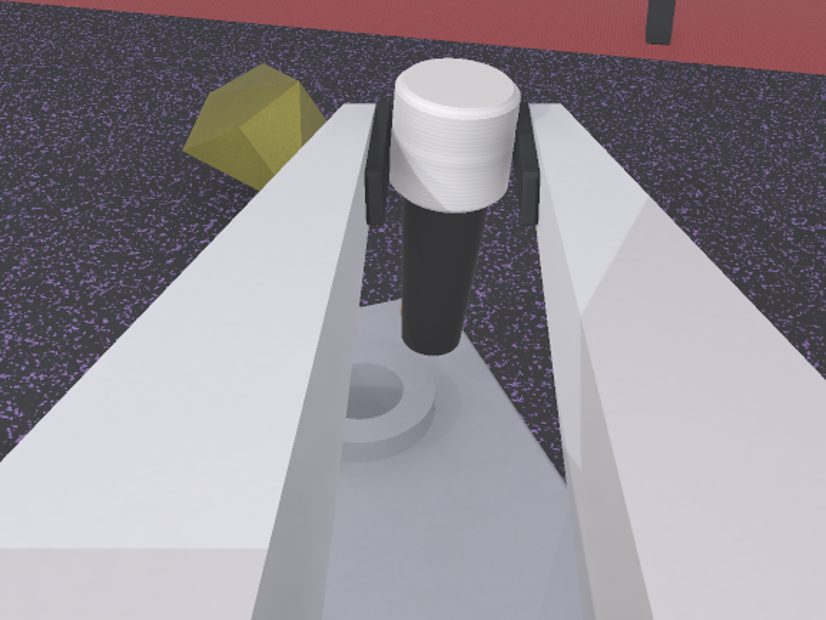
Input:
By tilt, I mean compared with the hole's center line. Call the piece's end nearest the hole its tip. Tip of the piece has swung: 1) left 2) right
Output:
1
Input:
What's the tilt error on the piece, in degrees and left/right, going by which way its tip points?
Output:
3.6° left
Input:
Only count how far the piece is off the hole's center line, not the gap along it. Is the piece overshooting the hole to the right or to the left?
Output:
right
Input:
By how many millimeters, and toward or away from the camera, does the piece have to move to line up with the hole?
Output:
7.1 mm toward the camera.
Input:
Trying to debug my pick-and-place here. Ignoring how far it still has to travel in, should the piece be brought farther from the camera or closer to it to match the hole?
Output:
Closer
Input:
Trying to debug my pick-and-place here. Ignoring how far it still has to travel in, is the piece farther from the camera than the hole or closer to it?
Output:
Farther
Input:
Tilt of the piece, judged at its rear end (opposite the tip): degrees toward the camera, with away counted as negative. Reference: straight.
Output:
4.1°
